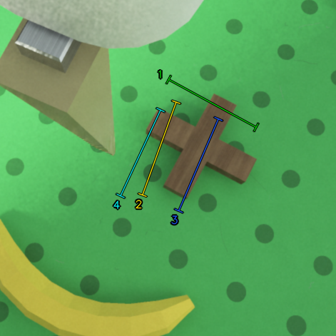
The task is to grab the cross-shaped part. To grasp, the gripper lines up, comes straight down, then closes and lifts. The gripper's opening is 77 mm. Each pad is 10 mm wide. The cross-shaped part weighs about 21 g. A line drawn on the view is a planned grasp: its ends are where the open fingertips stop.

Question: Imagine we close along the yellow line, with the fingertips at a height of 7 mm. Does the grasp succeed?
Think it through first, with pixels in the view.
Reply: Open fingertips: (142, 195) and (176, 102)
Way in: clear.
The fingers overlap it by 5 mm from their tips.
Width at the pads: 20 mm
Once gripped, the pads press on it about 5° from head-on.
Weight: about 21 g
Center of mass: (199, 146), 28 mm horizontally from the middle of where it's gripped
The pads can hold that.
Answer: Yes
